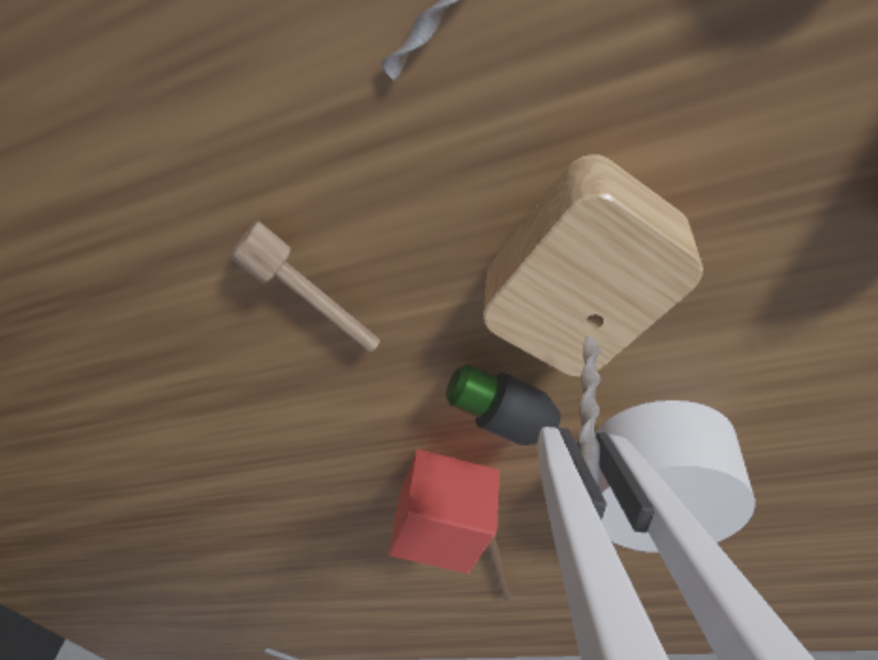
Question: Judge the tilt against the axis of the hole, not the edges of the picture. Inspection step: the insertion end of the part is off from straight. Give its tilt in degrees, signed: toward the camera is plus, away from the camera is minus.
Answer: -6.0°
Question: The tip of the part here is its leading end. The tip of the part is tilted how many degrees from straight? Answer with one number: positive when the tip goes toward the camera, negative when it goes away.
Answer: -6.0°
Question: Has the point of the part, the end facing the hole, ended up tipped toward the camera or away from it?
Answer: Away from it
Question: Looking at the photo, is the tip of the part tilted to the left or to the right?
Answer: To the right.
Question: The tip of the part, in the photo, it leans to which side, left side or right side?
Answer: right
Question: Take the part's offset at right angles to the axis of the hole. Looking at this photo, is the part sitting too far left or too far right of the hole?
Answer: It's sitting too far left.
